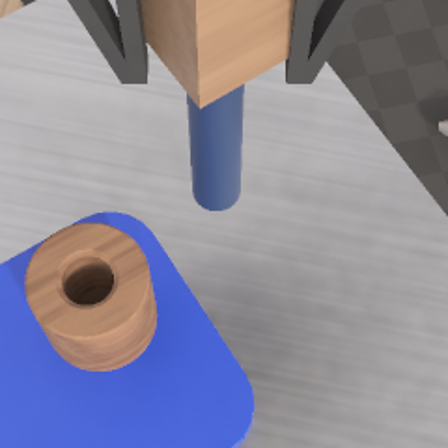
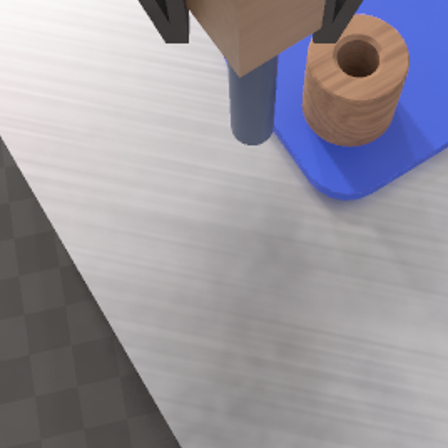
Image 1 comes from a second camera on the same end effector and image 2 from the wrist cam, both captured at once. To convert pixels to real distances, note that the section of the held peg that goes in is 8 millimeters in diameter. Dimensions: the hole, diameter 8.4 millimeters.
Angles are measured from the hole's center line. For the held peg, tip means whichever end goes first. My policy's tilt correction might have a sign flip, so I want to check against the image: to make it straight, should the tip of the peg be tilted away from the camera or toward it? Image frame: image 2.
The tip should be tilted toward the camera.

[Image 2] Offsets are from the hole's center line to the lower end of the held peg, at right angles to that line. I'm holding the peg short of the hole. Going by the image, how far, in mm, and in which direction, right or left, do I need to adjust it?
18.6 mm, right

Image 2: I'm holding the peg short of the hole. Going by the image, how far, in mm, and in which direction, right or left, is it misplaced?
18.6 mm, left

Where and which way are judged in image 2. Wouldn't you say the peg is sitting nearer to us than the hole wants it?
Yes

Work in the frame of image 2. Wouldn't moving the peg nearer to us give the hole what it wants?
No
